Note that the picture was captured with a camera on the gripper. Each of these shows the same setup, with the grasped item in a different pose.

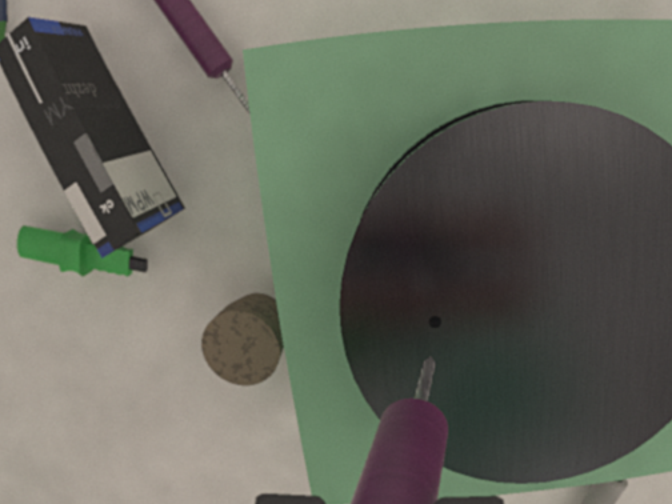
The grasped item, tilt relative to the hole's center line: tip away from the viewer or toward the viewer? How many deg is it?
away, 1°

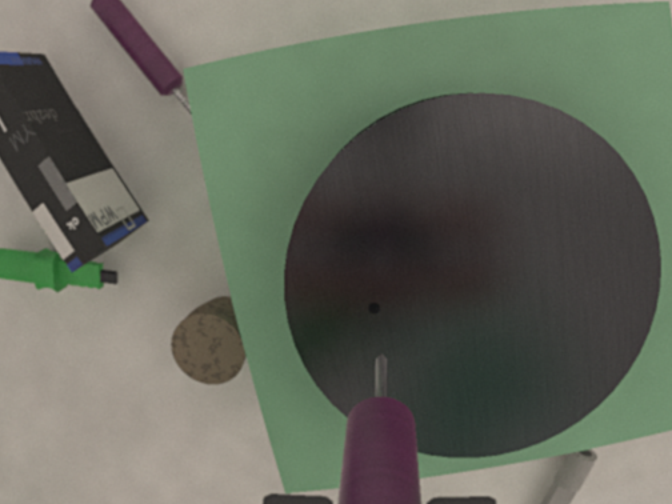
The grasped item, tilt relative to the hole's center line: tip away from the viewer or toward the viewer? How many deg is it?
0°

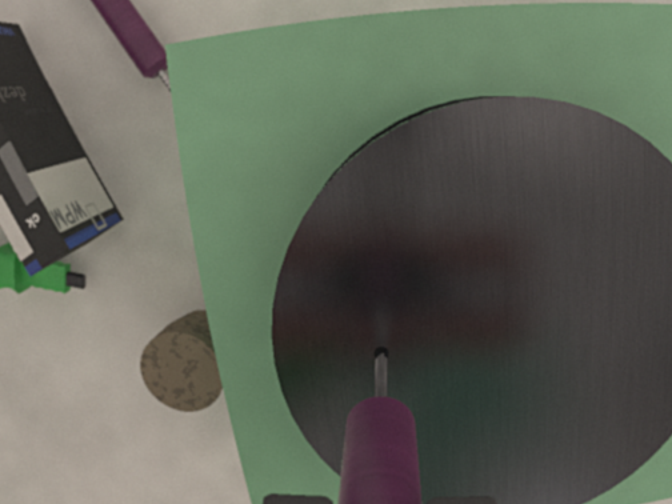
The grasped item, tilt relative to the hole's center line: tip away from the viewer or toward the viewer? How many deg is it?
0°
